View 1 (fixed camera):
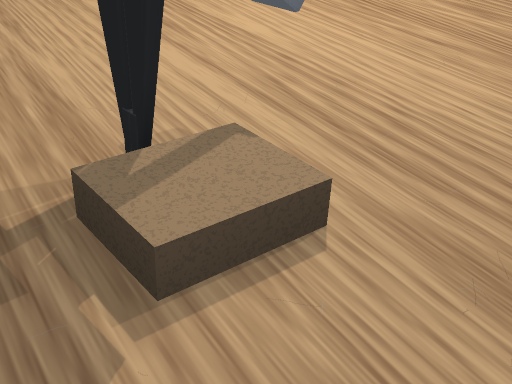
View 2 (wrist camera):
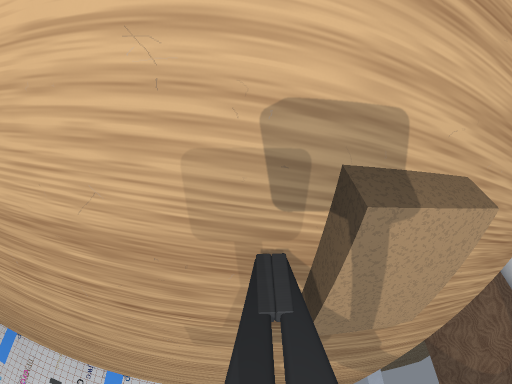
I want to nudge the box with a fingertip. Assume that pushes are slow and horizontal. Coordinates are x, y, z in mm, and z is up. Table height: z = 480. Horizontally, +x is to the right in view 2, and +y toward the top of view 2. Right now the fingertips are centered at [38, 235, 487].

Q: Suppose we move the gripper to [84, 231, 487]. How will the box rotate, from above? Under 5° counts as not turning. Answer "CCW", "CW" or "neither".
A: neither

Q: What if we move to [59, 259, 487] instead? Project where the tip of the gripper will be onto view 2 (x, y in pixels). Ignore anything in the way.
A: [317, 225]

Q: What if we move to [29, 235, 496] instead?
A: [255, 272]
